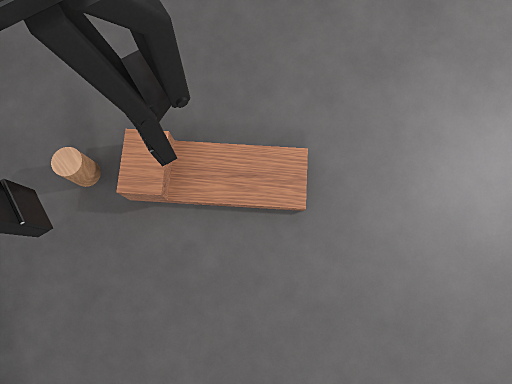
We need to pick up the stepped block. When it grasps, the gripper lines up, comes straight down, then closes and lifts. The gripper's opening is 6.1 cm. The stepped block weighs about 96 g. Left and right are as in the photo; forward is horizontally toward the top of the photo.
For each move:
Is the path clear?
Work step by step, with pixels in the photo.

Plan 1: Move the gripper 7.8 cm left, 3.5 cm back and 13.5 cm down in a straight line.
Path of the gripper's tip: (99, 178) to (69, 257)
Height above the table: 15.4 cm to 1.9 cm
Nothing is in the way.
Answer: Yes.
